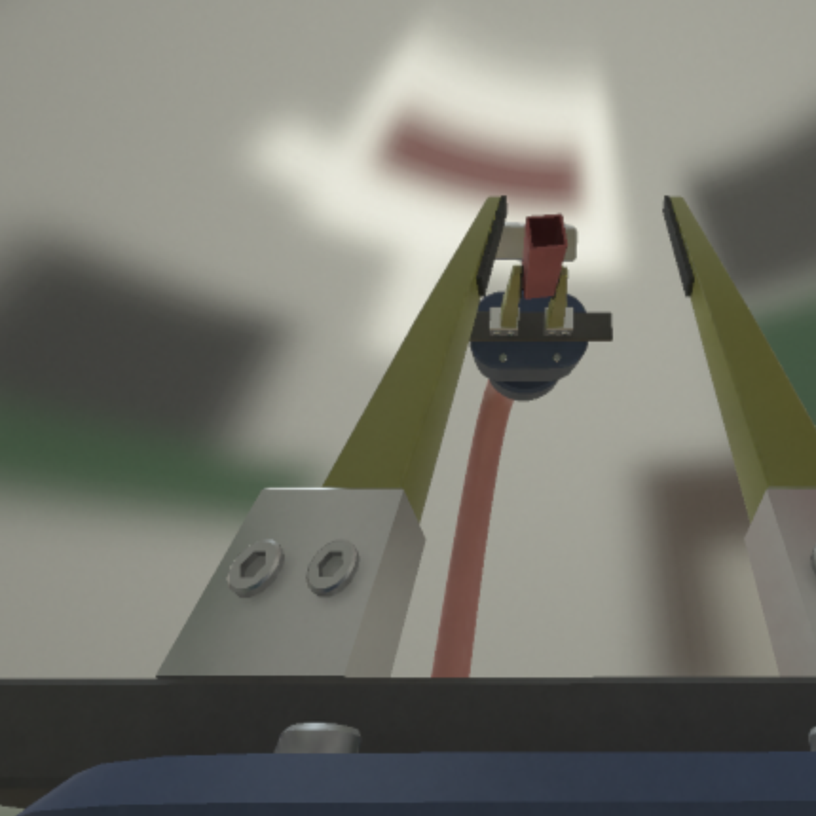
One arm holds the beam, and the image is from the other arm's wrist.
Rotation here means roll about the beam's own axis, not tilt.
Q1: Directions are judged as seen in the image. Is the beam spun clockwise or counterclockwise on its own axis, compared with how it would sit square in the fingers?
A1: Counterclockwise

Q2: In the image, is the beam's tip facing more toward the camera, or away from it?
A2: Toward
